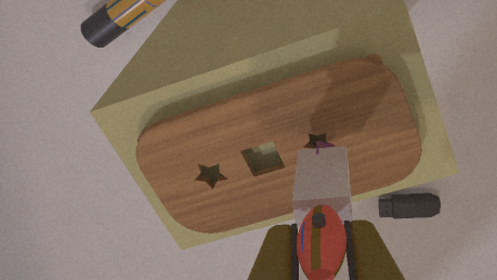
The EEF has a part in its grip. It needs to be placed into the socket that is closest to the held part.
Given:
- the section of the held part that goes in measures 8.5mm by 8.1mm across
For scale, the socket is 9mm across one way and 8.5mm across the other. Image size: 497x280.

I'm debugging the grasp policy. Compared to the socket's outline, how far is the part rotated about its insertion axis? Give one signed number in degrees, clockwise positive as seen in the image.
12.9°
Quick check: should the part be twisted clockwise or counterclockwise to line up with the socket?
counterclockwise
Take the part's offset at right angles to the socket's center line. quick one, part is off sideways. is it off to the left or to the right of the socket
to the right
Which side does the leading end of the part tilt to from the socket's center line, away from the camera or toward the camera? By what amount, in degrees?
away, 7.1 deg
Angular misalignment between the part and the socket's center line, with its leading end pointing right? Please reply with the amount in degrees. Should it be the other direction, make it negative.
2.0
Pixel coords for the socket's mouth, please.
(317, 142)
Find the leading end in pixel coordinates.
(323, 147)
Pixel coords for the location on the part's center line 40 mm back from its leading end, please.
(321, 248)
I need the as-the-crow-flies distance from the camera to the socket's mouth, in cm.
14.3 cm
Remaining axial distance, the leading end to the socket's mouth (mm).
2.4 mm
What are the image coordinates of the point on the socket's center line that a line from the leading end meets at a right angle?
(317, 148)
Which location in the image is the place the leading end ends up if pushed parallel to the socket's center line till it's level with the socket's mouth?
(323, 142)
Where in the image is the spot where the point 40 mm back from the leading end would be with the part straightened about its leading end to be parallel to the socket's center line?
(328, 266)
